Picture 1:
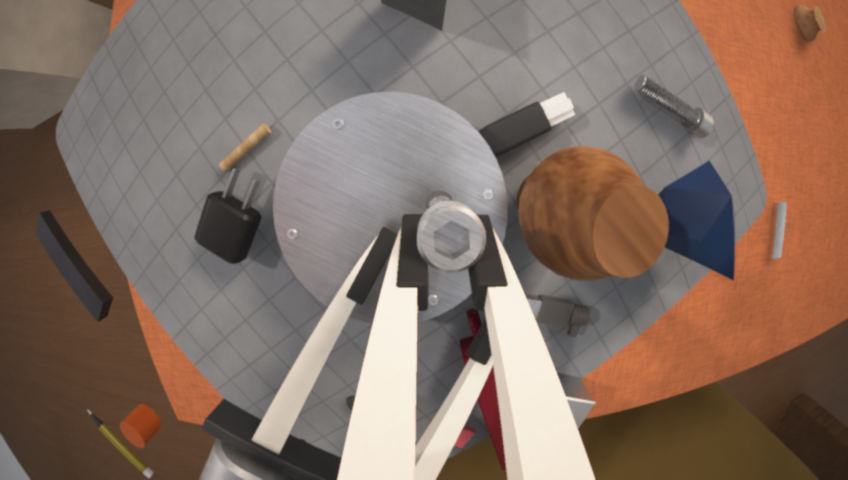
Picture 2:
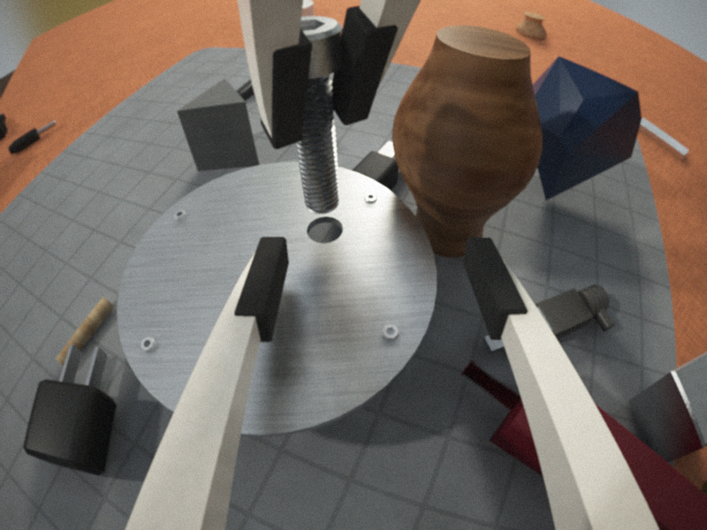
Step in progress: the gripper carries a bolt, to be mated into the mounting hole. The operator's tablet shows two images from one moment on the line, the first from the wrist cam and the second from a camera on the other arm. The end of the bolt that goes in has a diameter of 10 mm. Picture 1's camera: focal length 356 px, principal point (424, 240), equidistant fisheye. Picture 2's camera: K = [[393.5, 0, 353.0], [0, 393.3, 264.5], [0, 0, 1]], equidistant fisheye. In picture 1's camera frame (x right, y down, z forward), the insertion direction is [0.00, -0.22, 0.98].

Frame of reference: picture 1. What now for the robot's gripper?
It's lined up and straight, so guide it straight in.
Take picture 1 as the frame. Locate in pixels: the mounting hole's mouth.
(439, 204)
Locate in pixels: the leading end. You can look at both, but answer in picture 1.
(441, 209)
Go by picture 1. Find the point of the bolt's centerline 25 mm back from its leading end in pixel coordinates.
(445, 220)
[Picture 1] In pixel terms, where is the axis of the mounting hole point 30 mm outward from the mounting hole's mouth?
(443, 216)
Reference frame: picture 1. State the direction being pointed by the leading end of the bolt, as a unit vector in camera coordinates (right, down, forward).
[0.00, -0.22, 0.98]
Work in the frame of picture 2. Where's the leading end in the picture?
(322, 203)
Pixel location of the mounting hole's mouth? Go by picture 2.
(324, 229)
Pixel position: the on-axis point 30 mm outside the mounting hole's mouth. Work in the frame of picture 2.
(315, 148)
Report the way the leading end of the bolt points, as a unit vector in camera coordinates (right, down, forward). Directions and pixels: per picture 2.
[0.02, 0.61, 0.79]
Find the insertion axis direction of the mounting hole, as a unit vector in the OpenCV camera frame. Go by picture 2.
[0.02, 0.61, 0.79]
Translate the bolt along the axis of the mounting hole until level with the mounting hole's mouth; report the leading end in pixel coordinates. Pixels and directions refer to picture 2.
(325, 229)
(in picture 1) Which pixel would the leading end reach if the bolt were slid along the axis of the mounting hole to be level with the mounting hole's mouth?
(439, 205)
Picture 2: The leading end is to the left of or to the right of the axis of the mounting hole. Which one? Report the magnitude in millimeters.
0.1 mm right
